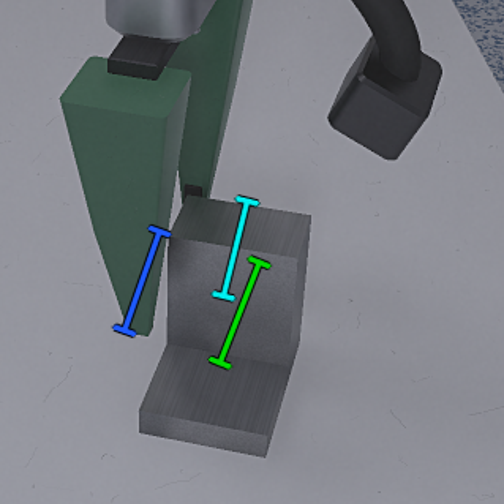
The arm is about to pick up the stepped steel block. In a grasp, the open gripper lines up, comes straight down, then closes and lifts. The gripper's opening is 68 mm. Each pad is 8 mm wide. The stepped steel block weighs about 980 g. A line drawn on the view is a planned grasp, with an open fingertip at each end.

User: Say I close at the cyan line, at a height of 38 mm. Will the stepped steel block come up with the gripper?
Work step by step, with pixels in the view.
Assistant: Open fingertips: (223, 296) and (247, 201)
Way in: a finger hits the stepped steel block at (217, 238).
Answer: No
